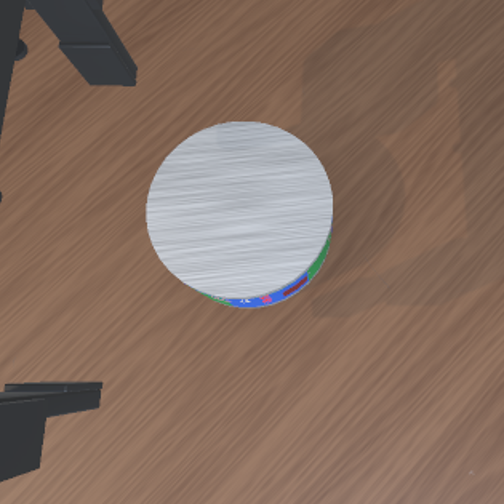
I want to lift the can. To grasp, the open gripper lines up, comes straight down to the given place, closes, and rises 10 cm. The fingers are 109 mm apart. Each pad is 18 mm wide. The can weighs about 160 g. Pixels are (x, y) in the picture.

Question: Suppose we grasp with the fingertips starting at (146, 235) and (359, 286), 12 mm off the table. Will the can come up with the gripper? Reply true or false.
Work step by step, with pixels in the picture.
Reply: Way in: clear.
The fingers overlap it by 23 mm from their tips.
Width at the pads: 81 mm
Once gripped, the pads press on it about 15° from head-on.
Weight: about 160 g
Center of mass: (246, 217), 19 mm horizontally from the middle of where it's gripped
The pads can hold that.
Answer: true
